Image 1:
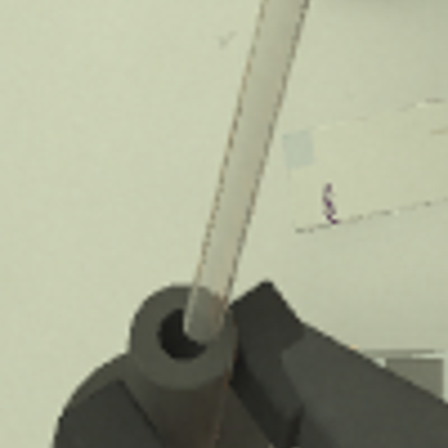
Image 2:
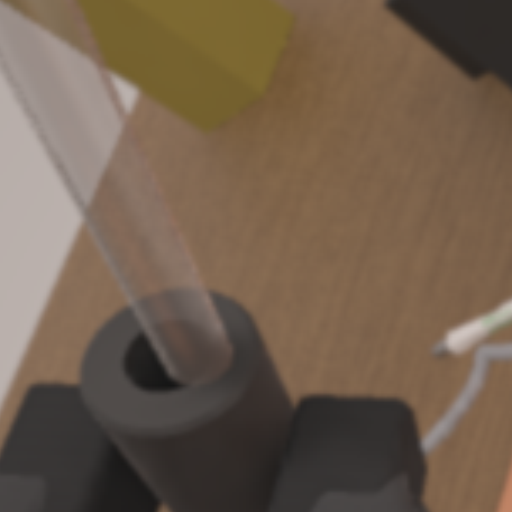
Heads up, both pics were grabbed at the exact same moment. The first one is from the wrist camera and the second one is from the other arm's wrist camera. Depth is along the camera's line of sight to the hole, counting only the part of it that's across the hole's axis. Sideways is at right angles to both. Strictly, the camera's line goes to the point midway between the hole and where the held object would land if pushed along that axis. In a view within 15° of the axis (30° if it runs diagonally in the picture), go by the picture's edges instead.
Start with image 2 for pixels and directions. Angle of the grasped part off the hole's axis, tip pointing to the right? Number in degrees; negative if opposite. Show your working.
Tip at (199, 357)
20 mm back along its center line: (76, 112)
If it were straight, that would be at (60, 112)
The difference has a component of 13.8 px to the right
At about 20.84 px/mm, that's 13.8 / 20.84 = 0.7 mm
Its tail end leans asin(0.7 / 20) = 2° that way, so its tip points to the left
Answer: -2
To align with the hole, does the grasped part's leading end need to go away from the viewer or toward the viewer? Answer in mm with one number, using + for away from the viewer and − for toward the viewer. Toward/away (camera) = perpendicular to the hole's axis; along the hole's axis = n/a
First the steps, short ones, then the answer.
Image 2: tip at (199, 357), hole at (168, 355)
Image 1: tip at (202, 324), hole at (184, 334)
Let g be the gap along the axis, d the offset away from image 2's camera, and s the offset to the right in image 2
s ≈ 1.7 mm
In image 2 it looks -1.0 mm out along the axis: 0.68 g + 0.73 d - 0.01 s = -1.0
In image 1 it looks 1.9 mm across the axis (right is positive): -0.99 d + 0.15 s = 1.9
Solving: g = 0.3 mm, d = -1.7 mm
Answer: 1.7
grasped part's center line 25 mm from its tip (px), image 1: (230, 214)
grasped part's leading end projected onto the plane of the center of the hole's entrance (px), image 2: (200, 359)
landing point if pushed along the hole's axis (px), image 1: (202, 325)
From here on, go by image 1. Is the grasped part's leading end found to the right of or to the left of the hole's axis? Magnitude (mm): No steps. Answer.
right, 1.8 mm
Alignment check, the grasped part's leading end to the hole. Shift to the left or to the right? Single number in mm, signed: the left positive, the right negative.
1.8
